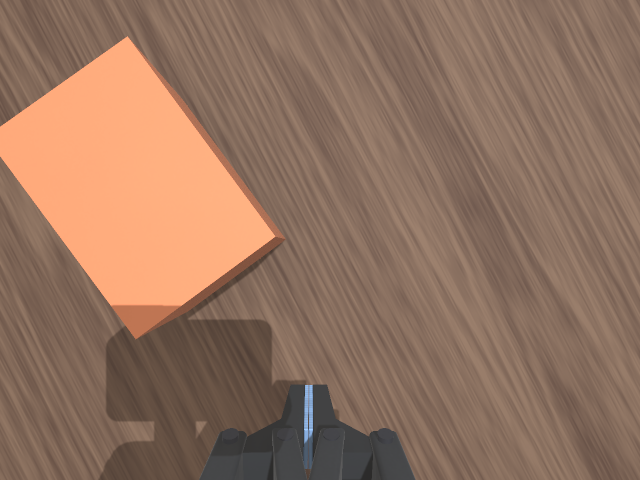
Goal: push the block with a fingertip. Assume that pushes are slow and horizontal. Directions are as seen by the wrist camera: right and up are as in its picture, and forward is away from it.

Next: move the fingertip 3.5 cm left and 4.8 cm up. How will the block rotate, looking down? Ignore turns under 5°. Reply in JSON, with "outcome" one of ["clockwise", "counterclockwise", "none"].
{"outcome": "none"}

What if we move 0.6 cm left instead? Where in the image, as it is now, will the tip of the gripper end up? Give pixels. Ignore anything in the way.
(291, 401)

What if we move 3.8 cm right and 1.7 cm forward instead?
(406, 384)

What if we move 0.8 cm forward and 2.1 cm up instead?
(310, 335)
